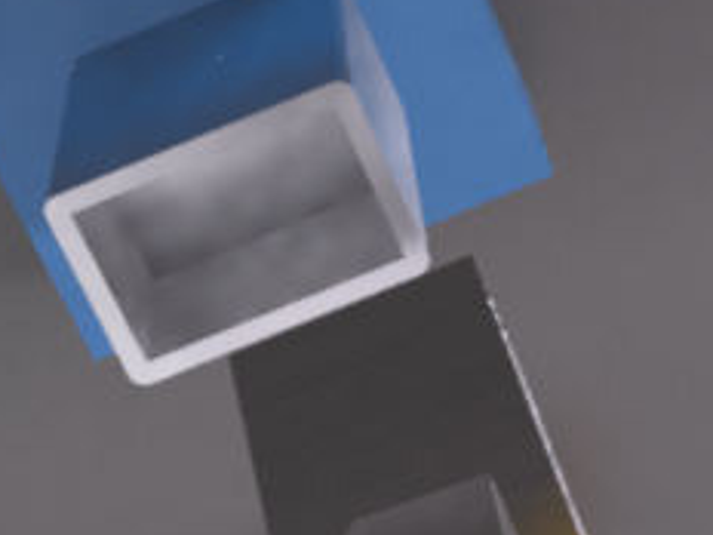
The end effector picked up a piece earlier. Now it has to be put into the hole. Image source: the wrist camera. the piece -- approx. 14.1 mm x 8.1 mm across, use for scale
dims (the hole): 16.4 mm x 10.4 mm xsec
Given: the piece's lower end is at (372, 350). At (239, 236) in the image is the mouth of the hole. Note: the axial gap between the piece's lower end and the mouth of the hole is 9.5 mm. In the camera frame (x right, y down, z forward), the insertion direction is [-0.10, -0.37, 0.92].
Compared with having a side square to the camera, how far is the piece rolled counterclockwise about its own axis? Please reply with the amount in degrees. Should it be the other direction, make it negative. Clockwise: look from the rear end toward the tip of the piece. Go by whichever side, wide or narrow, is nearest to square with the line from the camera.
6.5
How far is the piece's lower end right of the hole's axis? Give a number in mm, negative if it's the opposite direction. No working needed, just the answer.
7.1
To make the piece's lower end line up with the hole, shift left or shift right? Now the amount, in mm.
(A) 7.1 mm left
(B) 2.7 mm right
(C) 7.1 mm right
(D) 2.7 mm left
A
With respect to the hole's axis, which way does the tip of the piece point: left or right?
left
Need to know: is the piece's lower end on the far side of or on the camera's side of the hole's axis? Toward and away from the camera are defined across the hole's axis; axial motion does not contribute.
far side
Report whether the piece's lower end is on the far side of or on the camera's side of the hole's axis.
far side
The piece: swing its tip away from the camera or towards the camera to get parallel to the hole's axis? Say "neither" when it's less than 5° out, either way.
away
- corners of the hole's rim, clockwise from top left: (69, 214), (335, 105), (405, 258), (146, 363)
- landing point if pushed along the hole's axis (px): (364, 279)
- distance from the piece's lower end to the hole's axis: 7.8 mm
